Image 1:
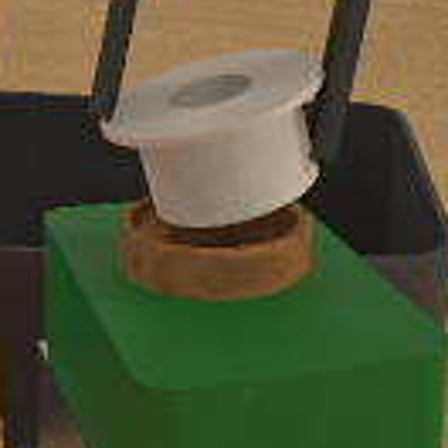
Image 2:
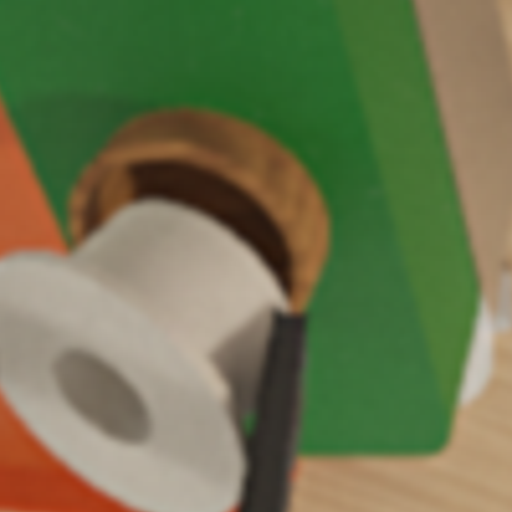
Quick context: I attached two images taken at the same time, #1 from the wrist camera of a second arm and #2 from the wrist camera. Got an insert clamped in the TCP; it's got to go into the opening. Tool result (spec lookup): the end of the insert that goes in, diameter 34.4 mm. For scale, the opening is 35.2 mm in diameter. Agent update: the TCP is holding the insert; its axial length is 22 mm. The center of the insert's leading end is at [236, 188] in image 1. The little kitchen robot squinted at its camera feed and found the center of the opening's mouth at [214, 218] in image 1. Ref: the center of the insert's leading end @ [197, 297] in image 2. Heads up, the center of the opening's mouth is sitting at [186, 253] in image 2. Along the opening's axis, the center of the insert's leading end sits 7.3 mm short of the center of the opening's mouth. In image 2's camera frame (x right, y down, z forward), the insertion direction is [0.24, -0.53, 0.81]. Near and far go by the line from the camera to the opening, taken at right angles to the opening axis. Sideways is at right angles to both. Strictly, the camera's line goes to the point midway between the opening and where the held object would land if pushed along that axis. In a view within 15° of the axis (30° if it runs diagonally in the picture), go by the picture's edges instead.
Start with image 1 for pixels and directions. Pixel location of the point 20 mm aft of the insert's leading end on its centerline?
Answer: [212, 101]
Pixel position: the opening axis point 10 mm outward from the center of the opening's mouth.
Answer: [214, 173]
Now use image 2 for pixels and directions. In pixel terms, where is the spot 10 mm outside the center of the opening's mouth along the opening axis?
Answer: [161, 294]
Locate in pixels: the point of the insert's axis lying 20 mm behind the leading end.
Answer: [112, 386]
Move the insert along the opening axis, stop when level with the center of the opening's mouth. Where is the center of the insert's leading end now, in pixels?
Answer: [214, 267]
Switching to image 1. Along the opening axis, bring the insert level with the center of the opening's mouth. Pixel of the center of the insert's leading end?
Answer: [236, 221]
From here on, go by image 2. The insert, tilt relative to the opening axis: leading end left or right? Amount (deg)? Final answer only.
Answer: Right, 11.8°
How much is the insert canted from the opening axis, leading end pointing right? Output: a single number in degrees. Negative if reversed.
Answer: 11.8
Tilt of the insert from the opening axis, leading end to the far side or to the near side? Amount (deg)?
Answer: Near side, 9.9°
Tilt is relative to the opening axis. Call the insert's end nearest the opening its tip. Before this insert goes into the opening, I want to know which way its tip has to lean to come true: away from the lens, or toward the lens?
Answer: Away from the lens
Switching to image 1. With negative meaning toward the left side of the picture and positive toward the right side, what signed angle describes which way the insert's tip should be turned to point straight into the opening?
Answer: -14.8°
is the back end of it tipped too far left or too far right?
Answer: left
